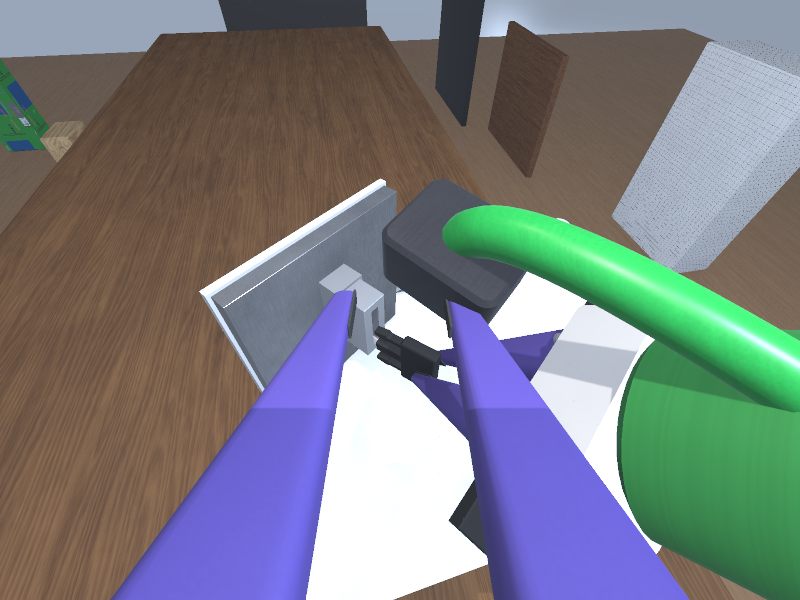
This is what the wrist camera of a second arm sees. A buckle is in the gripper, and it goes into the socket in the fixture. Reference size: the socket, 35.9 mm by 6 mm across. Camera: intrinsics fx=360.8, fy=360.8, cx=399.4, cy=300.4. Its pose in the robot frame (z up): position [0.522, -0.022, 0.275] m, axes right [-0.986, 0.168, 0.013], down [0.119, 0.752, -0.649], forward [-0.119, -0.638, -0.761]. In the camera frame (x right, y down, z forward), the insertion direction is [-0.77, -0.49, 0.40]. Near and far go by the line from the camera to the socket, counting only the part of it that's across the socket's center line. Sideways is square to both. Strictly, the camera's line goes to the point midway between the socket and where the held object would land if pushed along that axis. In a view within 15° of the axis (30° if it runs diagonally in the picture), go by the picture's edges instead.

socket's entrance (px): (375, 326)
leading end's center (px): (378, 342)
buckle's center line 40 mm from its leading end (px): (432, 371)
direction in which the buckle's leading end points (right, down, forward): [-0.85, -0.40, 0.35]
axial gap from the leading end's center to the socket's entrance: 6.3 mm
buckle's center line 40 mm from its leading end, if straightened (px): (428, 378)
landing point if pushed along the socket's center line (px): (370, 337)

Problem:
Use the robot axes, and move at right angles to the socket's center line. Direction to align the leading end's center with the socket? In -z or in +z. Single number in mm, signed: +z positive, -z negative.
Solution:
6.1

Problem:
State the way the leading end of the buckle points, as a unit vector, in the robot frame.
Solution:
[0.75, -0.67, -0.01]

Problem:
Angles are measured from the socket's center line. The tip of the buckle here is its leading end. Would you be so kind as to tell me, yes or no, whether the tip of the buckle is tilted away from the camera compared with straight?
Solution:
No

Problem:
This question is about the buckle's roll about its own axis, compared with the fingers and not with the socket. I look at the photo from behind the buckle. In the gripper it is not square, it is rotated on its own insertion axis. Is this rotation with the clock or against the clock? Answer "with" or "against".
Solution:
with

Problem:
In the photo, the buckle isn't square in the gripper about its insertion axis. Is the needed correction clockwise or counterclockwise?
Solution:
Counterclockwise

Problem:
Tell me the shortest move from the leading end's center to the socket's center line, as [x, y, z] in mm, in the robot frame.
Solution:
[-4.0, -3.5, 6.1]

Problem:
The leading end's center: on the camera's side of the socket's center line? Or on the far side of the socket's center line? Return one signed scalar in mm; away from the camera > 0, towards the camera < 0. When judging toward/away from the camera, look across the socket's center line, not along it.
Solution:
3.1

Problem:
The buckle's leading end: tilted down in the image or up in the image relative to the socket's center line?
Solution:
down

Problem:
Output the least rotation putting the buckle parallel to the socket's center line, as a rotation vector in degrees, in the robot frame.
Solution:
[-1, -1, -7]
